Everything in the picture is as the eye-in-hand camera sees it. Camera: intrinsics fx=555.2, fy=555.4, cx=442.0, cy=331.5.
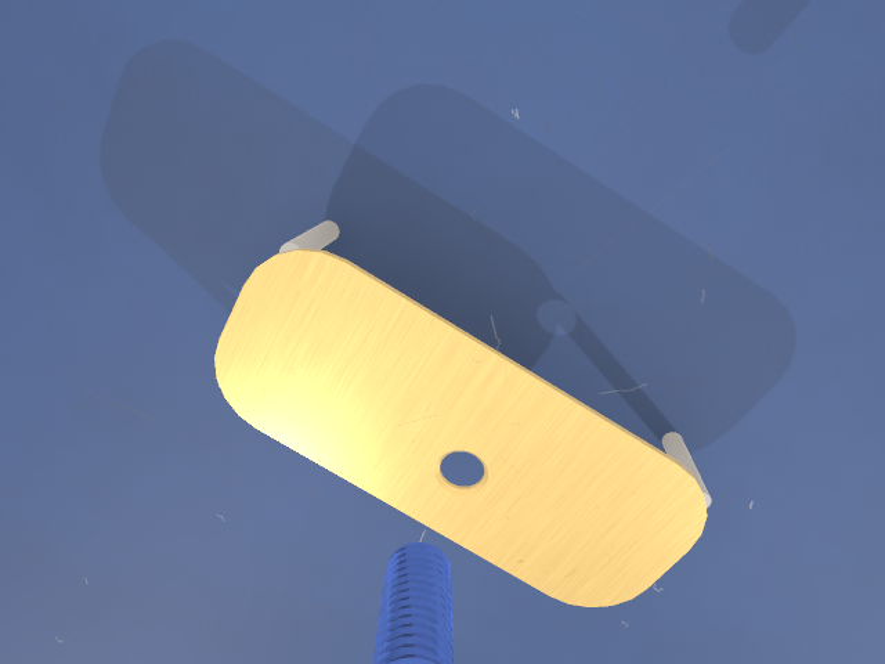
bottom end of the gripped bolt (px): [418, 569]
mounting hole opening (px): [461, 473]
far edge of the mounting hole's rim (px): [457, 491]
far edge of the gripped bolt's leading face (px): [413, 596]
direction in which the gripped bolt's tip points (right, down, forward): [-0.01, -0.23, 0.97]
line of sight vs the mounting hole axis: 36 degrees
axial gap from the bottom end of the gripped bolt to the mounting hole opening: 39.9 mm
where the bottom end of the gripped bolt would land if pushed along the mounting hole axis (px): [450, 429]
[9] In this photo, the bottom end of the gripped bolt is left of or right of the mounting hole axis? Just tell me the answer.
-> left
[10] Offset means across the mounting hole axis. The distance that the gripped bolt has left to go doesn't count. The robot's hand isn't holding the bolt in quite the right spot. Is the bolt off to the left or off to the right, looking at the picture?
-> It's off to the left.
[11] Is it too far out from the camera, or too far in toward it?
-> Too far in toward the camera, 10.5 mm.
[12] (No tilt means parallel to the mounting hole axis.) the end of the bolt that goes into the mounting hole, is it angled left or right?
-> left
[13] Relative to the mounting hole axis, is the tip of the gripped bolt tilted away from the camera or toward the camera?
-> away
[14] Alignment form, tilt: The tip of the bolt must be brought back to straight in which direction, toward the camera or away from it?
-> The tip must be brought back 10° toward the camera.
